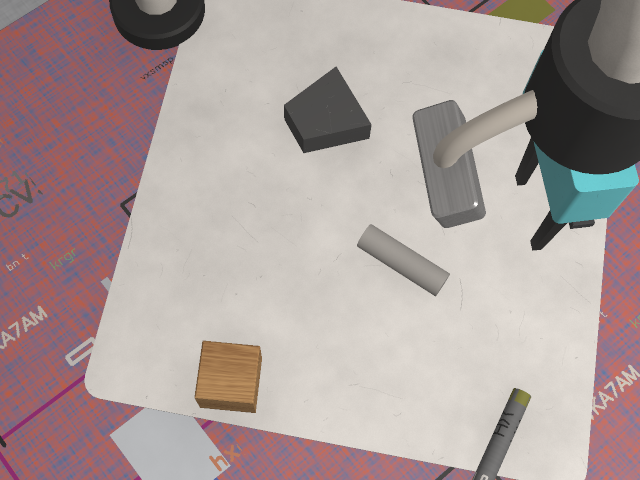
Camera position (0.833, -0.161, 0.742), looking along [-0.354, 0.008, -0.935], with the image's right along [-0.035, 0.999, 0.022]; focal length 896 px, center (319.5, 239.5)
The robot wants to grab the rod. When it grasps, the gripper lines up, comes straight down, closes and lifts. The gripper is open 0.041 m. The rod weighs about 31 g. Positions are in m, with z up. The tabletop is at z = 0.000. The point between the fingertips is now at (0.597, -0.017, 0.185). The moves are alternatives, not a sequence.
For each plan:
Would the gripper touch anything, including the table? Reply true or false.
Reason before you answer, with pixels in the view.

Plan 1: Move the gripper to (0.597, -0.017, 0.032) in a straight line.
Path of the gripper's tip: (527, 212) to (483, 282)
Height above the table: 0.185 m to 0.032 m
Nothing is in the way.
Answer: false

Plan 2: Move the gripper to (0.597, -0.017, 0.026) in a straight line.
Path of the gripper's tip: (527, 212) to (482, 285)
Height above the table: 0.185 m to 0.026 m
Nothing is in the way.
Answer: false

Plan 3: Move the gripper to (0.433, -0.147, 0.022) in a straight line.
Path of the gripper's tip: (527, 212) to (334, 109)
Height above the table: 0.185 m to 0.022 m
After 0.256 m, a finger hits the trapezoidal block at (332, 87).
Answer: true

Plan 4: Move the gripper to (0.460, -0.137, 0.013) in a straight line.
Path of the gripper's tip: (527, 212) to (343, 141)
Height above the table: 0.185 m to 0.013 m
After 0.229 m, a finger hits the trapezoidal block at (348, 120).
Answer: true
